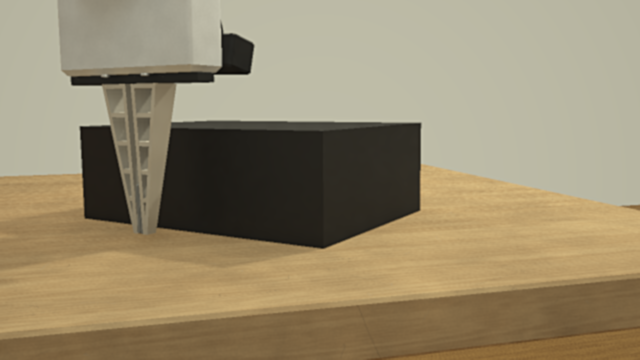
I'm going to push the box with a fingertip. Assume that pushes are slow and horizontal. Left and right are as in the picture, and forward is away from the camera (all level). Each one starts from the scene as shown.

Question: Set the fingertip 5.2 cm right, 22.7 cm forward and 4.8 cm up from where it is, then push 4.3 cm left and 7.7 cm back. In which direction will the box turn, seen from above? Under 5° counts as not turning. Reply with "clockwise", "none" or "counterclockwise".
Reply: counterclockwise

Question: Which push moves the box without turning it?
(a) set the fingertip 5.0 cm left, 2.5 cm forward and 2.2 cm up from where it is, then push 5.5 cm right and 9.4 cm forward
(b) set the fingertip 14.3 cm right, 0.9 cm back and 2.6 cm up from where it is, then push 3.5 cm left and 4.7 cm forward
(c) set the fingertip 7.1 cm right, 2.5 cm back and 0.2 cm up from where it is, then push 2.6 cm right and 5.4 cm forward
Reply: (b)

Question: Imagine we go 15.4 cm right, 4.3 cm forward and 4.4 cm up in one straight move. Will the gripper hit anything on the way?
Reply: Yes

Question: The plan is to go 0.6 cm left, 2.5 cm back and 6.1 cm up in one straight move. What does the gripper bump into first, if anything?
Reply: Nothing
